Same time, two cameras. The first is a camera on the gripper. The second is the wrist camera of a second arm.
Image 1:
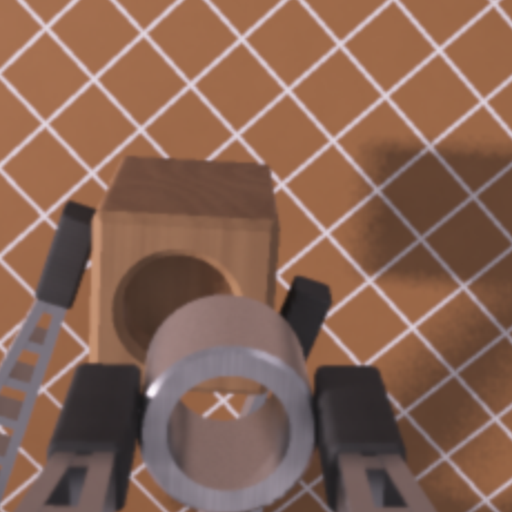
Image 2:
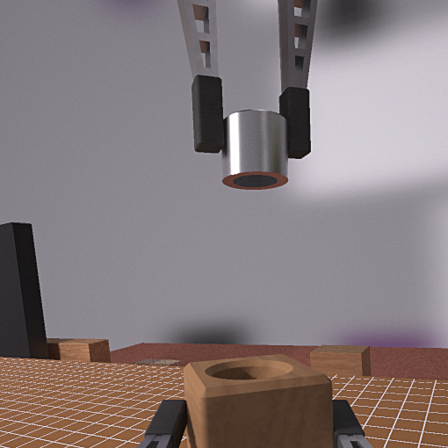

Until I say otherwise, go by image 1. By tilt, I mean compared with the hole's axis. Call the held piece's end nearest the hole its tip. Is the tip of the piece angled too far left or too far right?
Too far left

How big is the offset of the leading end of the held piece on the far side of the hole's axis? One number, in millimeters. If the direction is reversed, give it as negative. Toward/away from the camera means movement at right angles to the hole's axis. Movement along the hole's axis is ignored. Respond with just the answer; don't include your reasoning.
-17.0

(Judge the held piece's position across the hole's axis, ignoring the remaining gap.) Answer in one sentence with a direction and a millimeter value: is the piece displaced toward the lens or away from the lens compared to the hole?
It is displaced 17.0 mm toward the lens.

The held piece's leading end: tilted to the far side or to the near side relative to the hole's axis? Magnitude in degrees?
far side, 1.5°

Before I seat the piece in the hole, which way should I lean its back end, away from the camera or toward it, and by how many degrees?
Away from the camera, by 1.5 degrees.
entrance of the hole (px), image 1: (178, 312)
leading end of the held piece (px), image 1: (224, 370)
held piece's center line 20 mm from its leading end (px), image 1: (228, 431)
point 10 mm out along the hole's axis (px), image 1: (175, 330)
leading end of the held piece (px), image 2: (255, 181)
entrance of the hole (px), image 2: (248, 368)
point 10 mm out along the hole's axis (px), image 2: (247, 338)
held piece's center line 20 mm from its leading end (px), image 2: (254, 125)
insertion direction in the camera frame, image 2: [0.04, 1.00, 0.07]
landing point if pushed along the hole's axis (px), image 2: (261, 357)
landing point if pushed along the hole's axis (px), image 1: (227, 241)

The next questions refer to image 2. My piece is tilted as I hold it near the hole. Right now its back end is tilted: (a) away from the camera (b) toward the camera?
a
